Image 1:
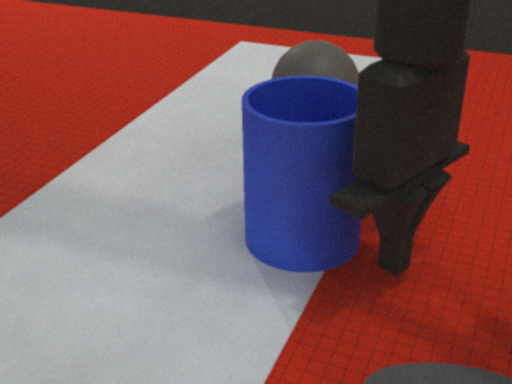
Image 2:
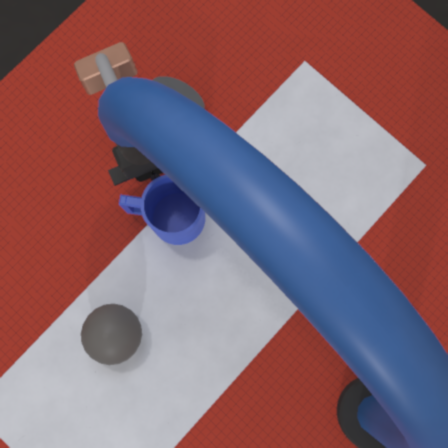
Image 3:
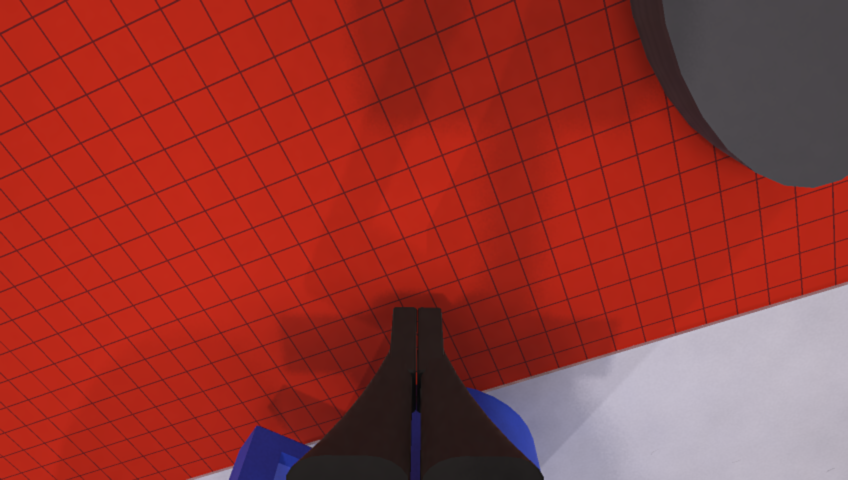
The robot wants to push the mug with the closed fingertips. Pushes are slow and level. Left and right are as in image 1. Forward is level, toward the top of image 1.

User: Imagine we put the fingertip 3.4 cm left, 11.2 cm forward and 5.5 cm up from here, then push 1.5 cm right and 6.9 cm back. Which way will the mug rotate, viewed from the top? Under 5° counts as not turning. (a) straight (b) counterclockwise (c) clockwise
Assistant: c
